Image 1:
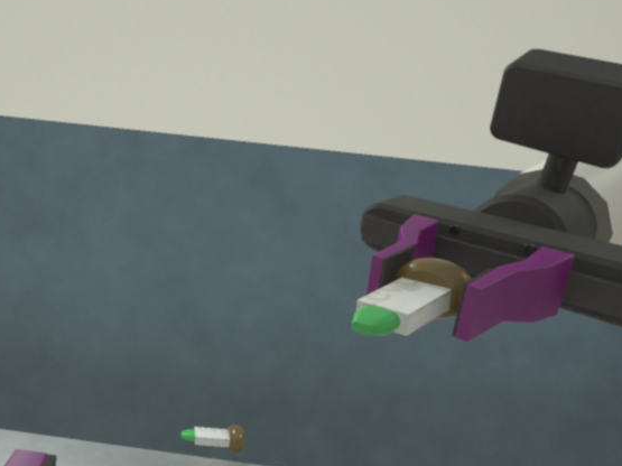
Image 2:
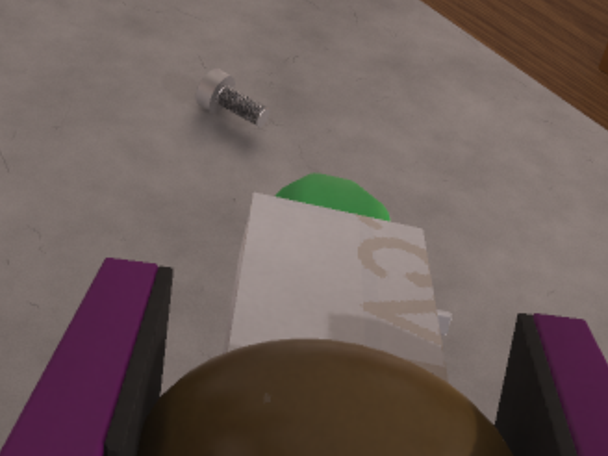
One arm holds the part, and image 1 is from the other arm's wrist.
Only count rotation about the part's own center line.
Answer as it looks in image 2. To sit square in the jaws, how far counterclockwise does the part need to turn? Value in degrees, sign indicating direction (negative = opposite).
5
